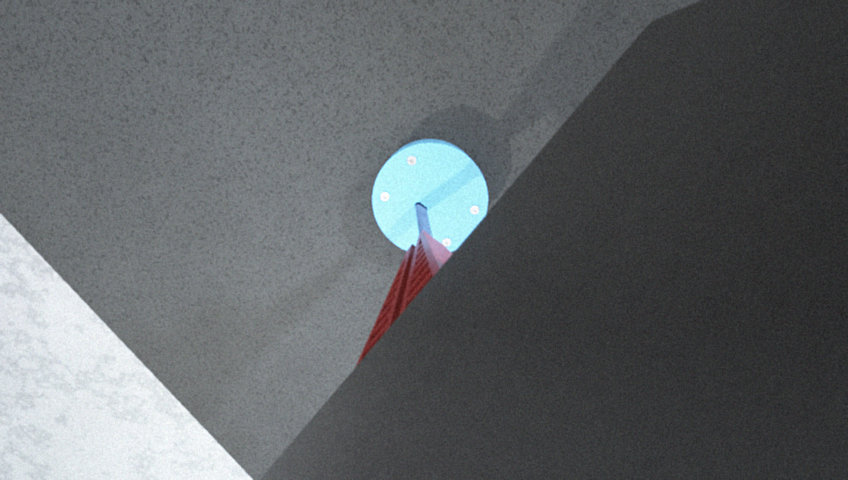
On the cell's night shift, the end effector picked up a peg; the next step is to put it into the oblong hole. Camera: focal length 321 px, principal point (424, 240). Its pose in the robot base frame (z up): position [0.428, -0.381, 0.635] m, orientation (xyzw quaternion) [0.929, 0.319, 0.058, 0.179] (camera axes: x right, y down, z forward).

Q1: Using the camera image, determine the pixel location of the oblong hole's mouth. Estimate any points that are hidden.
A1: (421, 207)
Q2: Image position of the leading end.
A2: (421, 209)
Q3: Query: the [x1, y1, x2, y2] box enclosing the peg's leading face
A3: [414, 204, 427, 214]
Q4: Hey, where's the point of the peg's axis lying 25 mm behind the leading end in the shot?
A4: (424, 227)
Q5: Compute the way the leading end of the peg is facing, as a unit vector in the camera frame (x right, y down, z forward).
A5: [-0.08, -0.47, 0.88]
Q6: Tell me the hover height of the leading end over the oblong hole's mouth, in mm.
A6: 2.5 mm
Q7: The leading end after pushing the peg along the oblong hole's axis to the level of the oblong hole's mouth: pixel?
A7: (421, 208)
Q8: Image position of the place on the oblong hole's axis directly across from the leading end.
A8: (421, 209)
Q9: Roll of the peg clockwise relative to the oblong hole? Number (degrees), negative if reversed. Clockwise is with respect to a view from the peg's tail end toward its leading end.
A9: -1.2
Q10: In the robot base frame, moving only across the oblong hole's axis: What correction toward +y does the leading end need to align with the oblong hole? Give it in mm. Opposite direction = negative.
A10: 0.1
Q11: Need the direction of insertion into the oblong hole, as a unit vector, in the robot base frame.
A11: [0.00, 0.00, -1.00]
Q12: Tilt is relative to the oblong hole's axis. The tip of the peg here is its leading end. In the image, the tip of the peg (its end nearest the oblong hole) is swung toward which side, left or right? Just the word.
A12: left
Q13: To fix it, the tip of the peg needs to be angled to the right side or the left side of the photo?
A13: It needs to be angled to the right side.
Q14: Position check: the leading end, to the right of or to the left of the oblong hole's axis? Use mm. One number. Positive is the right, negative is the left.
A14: -0.1
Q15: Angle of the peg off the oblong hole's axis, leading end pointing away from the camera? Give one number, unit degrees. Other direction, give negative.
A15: -6.4
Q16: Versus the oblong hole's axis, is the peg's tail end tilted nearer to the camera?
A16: no
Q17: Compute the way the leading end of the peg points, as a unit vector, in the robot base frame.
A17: [-0.14, 0.04, -0.99]
